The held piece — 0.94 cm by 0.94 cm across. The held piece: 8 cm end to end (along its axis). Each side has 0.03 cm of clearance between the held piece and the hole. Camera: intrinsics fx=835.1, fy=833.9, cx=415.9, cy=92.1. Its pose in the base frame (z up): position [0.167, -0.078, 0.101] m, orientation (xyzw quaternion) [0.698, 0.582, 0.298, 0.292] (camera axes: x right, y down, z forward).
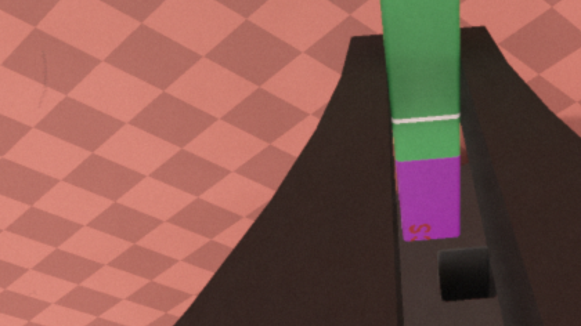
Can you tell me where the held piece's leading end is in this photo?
[429, 214]
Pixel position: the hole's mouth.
[466, 273]
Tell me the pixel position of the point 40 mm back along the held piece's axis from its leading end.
[421, 49]
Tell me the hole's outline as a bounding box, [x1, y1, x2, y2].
[436, 246, 498, 301]
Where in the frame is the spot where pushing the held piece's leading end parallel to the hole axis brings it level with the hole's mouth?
[431, 263]
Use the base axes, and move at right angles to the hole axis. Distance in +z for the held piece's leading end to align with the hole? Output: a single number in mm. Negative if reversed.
+2.7
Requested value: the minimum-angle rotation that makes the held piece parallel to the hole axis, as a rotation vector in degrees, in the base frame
[0, 0, 0]
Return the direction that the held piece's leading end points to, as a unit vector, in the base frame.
[0.99, -0.11, 0.00]
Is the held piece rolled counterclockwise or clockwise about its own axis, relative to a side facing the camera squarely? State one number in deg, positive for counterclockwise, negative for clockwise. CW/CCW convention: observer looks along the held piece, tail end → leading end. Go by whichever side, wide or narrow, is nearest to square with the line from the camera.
+2
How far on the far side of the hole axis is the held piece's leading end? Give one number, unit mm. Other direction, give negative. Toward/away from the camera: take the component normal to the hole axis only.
+2.1
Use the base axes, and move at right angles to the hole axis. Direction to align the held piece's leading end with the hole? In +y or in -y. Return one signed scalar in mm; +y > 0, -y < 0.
+6.0
